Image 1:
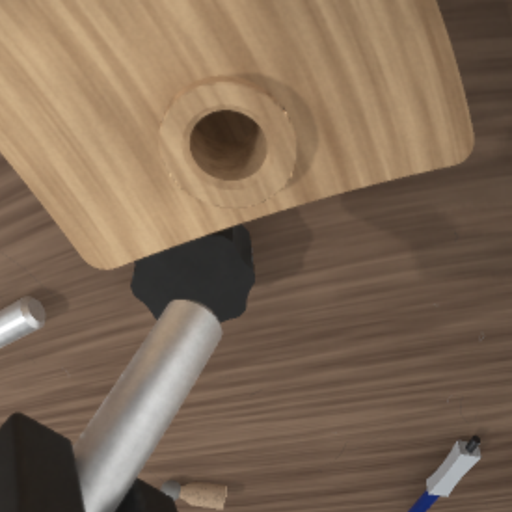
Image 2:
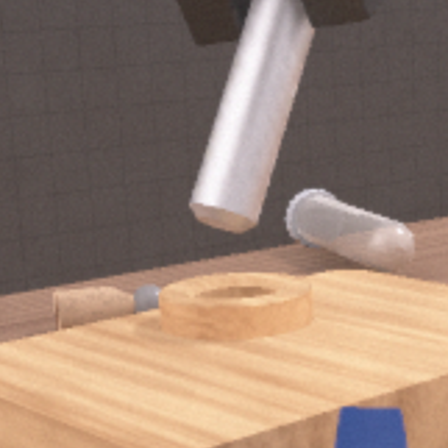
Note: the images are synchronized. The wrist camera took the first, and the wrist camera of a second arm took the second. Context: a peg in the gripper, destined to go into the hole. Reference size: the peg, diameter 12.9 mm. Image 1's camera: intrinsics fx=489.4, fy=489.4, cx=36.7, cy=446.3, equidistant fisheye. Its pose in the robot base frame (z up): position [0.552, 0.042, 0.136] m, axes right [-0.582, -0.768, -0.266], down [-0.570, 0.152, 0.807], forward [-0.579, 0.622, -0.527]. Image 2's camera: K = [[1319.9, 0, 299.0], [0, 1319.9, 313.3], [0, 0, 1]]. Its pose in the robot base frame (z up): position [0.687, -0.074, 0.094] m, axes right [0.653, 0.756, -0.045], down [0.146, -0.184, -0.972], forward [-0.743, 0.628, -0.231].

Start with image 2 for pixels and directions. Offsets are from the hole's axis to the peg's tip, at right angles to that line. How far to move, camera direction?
35.6 mm toward the camera.
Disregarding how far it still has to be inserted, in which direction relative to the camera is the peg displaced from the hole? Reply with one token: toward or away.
away
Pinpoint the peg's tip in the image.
(219, 224)
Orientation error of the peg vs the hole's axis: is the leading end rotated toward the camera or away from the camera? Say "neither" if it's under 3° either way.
Toward
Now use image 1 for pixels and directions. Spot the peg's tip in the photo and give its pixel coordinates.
(198, 315)
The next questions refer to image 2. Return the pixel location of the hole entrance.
(235, 287)
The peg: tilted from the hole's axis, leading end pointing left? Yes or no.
Yes
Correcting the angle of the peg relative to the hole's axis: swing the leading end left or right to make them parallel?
Right
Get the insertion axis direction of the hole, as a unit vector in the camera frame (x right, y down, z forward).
[0.04, 0.97, 0.23]
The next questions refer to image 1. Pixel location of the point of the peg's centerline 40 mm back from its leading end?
(96, 474)
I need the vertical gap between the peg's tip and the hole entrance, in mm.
4.5 mm
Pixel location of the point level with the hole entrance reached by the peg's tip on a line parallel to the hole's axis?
(199, 302)
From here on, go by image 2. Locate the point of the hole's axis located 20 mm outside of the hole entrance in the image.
(228, 163)
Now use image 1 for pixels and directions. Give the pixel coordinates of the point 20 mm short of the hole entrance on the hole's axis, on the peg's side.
(235, 195)
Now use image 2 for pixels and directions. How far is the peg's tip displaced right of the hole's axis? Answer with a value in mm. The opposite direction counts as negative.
-2.0
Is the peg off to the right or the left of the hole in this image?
The left
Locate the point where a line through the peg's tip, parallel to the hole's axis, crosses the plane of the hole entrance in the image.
(221, 248)
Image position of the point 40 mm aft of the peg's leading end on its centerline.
(280, 24)
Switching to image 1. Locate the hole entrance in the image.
(228, 148)
